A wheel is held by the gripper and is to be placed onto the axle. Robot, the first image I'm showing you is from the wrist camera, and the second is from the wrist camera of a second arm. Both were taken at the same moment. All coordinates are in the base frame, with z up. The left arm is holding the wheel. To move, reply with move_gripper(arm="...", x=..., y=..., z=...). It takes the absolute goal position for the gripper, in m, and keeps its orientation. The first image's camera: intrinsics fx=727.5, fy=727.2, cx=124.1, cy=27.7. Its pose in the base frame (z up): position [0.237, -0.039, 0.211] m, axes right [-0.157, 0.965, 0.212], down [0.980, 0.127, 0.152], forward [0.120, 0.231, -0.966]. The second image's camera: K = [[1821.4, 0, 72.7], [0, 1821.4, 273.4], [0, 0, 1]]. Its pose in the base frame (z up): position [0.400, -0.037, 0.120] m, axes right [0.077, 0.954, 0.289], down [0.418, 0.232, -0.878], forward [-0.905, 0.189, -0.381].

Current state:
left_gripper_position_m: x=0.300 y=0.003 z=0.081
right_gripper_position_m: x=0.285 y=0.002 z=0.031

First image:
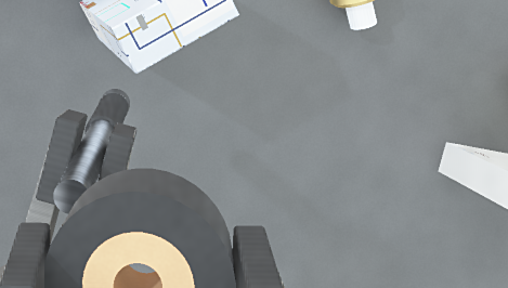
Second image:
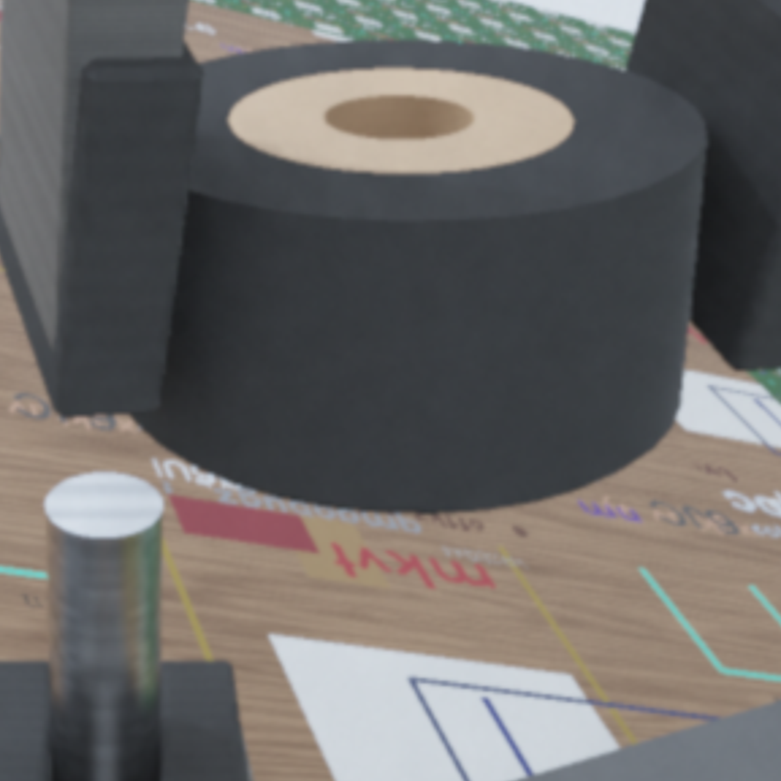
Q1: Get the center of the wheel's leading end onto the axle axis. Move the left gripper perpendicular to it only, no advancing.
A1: move_gripper(arm="left", x=0.296, y=-0.014, z=0.076)
